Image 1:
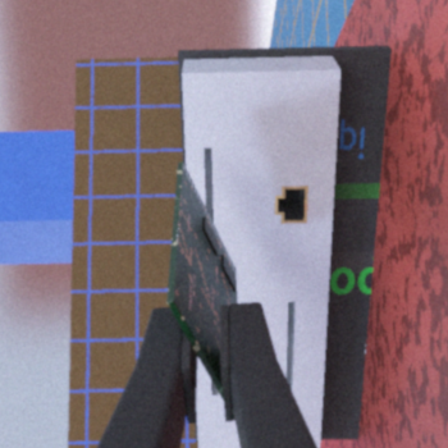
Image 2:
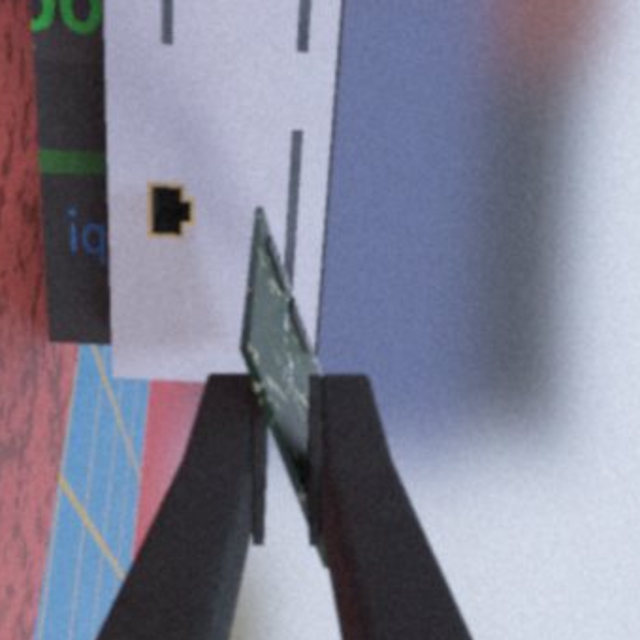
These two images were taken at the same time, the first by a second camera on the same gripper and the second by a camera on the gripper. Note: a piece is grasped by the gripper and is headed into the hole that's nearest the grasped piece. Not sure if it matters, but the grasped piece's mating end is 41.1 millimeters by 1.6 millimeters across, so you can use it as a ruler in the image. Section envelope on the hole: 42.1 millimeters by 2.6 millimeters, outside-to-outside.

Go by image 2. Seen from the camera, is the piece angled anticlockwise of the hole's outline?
Yes
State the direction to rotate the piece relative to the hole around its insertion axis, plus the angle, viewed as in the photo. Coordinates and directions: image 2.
clockwise, 21.4°
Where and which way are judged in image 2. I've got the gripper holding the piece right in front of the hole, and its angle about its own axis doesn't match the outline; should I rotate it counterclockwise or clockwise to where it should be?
Rotate it 21.4° clockwise.
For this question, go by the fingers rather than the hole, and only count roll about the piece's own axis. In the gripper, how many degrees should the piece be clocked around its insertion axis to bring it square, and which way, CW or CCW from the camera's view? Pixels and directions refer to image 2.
18.9° CW
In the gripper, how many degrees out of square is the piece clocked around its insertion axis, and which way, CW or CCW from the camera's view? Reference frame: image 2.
18.9° CCW
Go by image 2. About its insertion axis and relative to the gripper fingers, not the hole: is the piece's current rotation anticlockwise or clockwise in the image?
anticlockwise
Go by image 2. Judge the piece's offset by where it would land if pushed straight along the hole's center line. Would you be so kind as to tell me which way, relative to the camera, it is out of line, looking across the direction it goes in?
Away from the camera
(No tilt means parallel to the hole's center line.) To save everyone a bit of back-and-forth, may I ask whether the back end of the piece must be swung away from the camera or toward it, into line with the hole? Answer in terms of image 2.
Away
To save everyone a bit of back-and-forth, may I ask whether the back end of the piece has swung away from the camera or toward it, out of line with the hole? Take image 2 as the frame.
Toward
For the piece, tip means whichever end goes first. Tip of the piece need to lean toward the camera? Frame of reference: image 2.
Yes
